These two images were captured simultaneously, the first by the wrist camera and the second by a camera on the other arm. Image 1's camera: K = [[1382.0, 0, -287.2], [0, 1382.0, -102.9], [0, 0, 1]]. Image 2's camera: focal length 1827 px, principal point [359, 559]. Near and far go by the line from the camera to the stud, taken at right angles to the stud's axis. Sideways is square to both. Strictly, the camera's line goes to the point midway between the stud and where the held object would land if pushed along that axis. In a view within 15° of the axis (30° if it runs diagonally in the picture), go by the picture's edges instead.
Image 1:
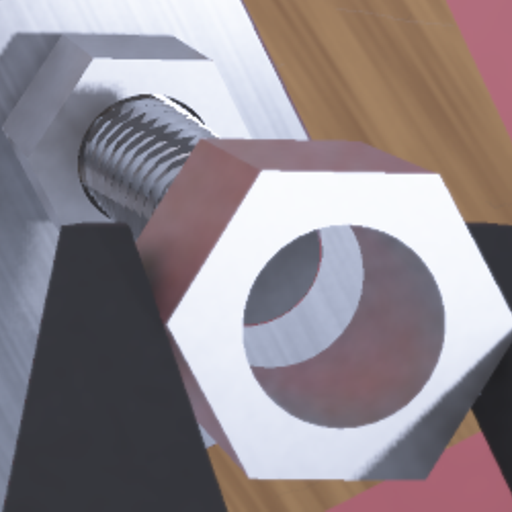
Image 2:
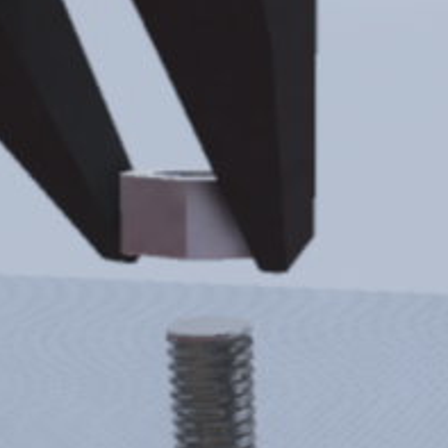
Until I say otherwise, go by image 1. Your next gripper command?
Tilt the gripped nut's rear end 4° toward the bottom of the picture and 4° away from the viewer, pivoting on its leading end. Shift the gripped nut 3 mm away from the viewer. Then slide it straight on.

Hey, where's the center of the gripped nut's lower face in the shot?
[272, 276]

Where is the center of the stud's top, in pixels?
[249, 256]

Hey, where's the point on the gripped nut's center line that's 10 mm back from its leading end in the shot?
[342, 325]

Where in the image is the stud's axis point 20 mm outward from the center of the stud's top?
[385, 382]

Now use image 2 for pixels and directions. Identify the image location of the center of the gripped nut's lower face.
[200, 251]

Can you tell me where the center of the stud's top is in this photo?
[208, 325]

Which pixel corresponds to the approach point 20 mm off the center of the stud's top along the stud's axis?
[200, 174]

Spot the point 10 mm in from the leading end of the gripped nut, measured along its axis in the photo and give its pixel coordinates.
[201, 175]

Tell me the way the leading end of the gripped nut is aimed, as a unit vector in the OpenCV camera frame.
[-0.03, 0.96, 0.27]

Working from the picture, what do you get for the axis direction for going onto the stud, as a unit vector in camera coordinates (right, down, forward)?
[0.02, 0.93, 0.36]

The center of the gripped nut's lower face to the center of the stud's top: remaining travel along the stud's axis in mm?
9 mm

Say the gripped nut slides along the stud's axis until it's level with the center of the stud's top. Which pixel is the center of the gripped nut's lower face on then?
[204, 319]

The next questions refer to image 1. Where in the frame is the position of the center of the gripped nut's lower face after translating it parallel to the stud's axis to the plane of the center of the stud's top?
[219, 226]

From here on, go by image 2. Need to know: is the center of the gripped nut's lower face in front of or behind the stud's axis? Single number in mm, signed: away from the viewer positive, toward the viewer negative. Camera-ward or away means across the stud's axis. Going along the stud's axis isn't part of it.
3
